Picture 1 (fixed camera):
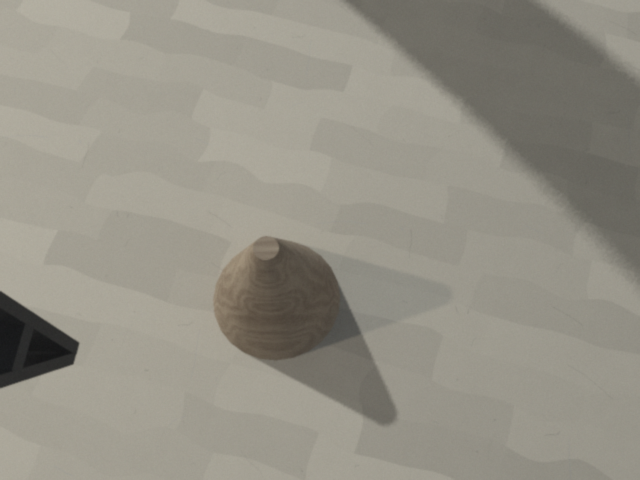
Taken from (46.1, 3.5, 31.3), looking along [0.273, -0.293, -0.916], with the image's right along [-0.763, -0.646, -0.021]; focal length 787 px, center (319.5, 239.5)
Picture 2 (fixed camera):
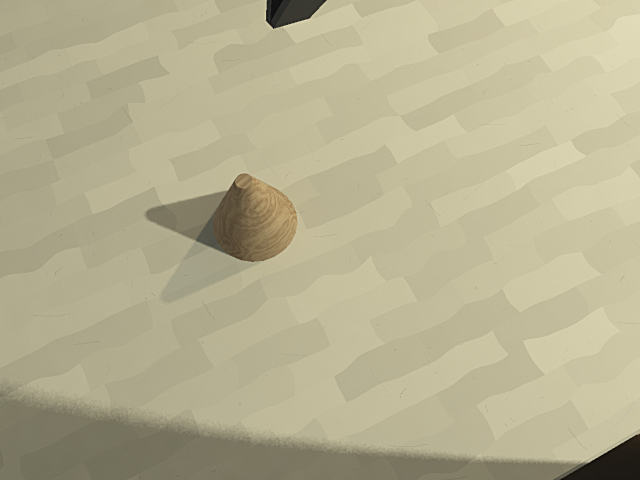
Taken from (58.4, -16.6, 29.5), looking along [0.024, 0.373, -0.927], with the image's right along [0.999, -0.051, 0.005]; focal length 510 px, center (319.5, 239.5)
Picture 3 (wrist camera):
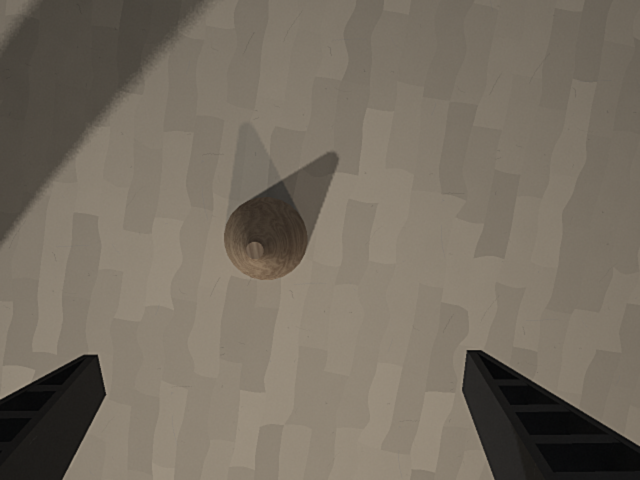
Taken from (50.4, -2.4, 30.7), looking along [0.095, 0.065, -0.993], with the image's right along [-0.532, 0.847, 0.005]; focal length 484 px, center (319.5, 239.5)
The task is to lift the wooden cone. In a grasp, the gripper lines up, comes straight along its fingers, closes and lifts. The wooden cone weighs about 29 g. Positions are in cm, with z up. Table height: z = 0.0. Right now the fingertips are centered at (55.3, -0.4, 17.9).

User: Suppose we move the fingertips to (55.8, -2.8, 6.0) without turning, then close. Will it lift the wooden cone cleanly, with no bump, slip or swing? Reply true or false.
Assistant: false
